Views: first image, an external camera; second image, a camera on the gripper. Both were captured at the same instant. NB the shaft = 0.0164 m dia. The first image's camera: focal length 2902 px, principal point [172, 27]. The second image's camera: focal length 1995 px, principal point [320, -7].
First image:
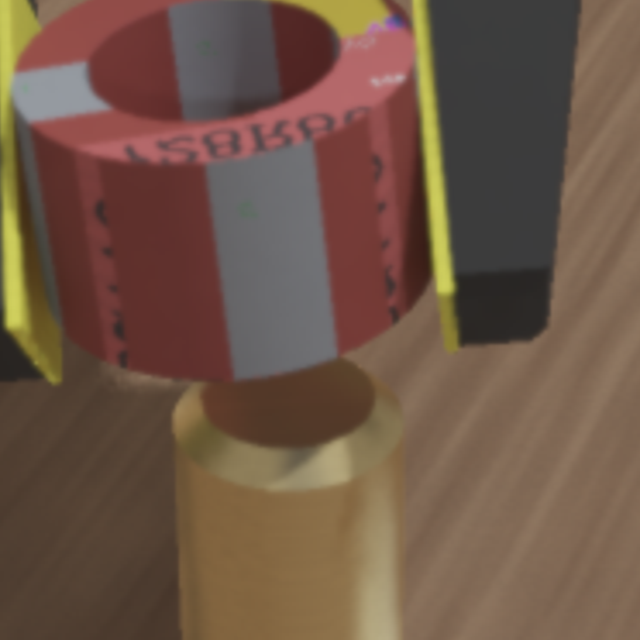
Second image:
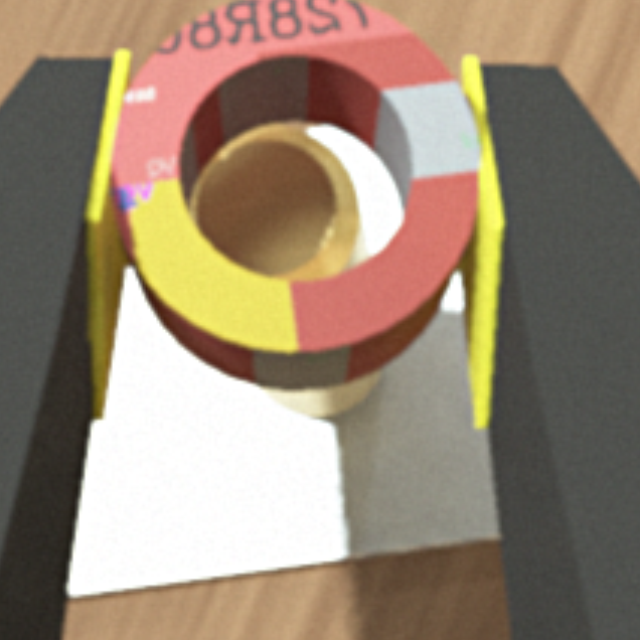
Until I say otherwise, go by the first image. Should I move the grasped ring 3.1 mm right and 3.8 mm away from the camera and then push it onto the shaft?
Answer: Not yet. That move goes the wrong way. Tilt the grasped ring's back end 5° right, pivoting on its leading end. Shift the grasped ring 3.1 mm right and 3.8 mm toward the camera. Then slide it straight on.
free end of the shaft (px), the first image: [287, 396]
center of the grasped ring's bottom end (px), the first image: [240, 270]
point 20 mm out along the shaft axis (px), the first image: [283, 153]
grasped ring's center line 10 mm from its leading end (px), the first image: [224, 148]
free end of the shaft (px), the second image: [266, 207]
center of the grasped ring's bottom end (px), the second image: [294, 224]
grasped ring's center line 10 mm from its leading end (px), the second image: [294, 191]
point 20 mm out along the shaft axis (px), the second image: [241, 138]
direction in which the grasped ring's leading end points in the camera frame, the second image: [-0.02, 0.36, 0.93]
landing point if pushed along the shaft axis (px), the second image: [302, 249]
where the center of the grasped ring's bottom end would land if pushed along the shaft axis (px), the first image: [243, 365]
